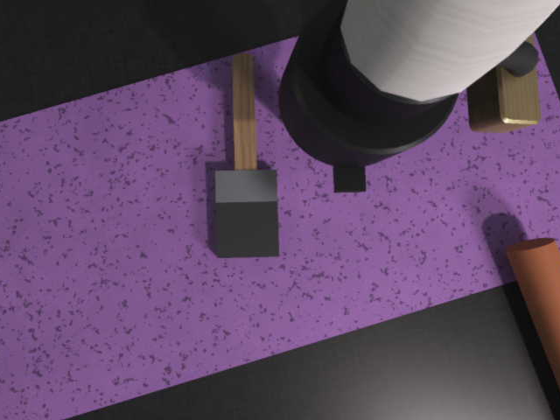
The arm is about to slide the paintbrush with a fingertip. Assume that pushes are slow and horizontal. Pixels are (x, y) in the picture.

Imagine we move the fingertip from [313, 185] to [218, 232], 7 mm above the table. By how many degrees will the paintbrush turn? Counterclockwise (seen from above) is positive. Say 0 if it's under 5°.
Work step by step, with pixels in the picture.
In the picture, it goes mostly left.
The center of mass is at [245, 176].
The push's line passes below the center of mass.
Pushing left, below the center of mass, turns it clockwise.
Answer: -29
